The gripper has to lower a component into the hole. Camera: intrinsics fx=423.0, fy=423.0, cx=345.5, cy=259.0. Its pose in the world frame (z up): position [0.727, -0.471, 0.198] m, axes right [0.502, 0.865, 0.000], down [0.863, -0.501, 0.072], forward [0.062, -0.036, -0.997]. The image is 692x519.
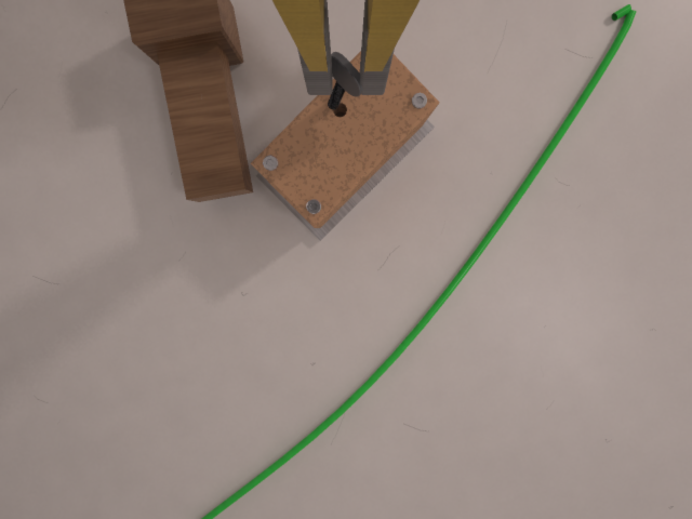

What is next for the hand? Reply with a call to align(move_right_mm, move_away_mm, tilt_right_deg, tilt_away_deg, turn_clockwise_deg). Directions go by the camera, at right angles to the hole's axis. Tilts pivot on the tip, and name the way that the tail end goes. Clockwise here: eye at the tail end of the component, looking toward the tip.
align(2.4, -1.9, -13, -6, 0)
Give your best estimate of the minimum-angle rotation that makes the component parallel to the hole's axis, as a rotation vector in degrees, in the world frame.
[14, 0, 0]
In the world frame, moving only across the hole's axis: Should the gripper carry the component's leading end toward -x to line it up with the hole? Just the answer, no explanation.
no
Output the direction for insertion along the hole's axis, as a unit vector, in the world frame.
[0.00, 0.00, -1.00]
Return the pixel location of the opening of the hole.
[339, 109]
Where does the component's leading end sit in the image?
[332, 104]
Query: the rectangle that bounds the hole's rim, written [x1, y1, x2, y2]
[333, 102, 346, 117]
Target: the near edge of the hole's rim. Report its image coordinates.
[340, 117]
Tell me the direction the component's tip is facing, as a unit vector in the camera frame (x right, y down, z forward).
[-0.21, 0.05, 0.98]
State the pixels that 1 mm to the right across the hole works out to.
2.8
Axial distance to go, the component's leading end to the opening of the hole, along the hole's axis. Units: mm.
1 mm
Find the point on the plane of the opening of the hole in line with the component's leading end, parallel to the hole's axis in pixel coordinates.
[332, 105]
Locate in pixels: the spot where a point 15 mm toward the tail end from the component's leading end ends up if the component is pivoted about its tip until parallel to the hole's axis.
[331, 91]
